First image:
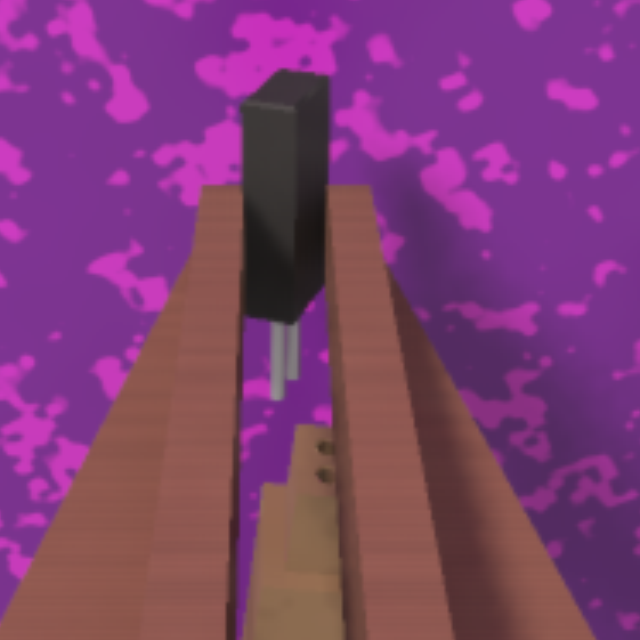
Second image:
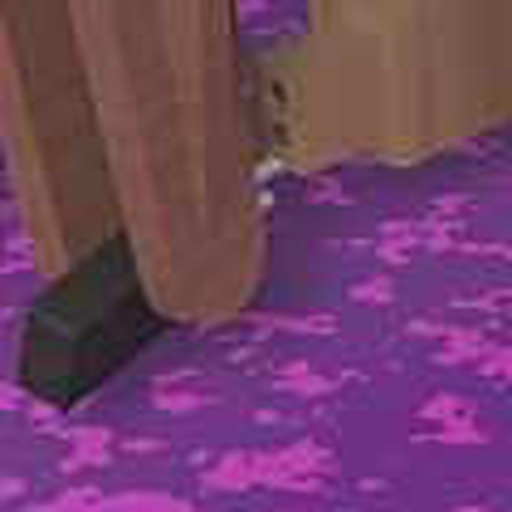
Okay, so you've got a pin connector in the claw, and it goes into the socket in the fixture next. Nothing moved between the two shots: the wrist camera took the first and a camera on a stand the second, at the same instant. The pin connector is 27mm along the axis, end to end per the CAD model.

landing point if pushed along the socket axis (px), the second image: [320, 158]
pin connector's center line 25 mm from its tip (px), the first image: [286, 109]
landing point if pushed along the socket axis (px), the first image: [278, 435]
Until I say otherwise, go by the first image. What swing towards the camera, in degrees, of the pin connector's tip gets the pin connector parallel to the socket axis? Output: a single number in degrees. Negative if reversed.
-8
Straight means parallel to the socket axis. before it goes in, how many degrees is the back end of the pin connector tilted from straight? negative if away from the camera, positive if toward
-8°
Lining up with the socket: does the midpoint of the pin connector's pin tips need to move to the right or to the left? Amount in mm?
right, 4.5 mm
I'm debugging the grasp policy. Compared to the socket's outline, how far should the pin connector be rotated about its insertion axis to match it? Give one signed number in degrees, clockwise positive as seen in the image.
-21°
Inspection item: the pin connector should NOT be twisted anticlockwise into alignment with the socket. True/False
False
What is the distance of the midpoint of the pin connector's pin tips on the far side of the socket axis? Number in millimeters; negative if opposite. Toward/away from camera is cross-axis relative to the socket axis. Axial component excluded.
2.2
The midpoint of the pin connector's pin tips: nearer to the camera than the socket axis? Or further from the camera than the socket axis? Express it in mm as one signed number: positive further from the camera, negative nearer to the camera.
2.2
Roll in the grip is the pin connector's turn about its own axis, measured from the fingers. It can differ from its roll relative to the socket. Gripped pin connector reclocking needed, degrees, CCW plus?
+21°
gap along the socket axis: 5.6 mm
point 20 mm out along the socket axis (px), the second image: [90, 197]
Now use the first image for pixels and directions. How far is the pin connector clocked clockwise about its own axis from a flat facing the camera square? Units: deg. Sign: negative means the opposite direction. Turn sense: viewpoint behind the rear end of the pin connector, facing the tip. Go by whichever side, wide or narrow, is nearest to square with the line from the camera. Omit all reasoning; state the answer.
20
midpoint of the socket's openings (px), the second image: [278, 115]
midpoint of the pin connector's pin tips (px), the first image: [285, 385]
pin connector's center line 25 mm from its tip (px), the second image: [59, 348]
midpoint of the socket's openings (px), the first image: [327, 460]
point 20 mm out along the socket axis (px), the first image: [358, 270]
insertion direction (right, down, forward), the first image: [-0.10, 0.82, 0.56]
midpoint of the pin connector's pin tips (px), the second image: [270, 181]
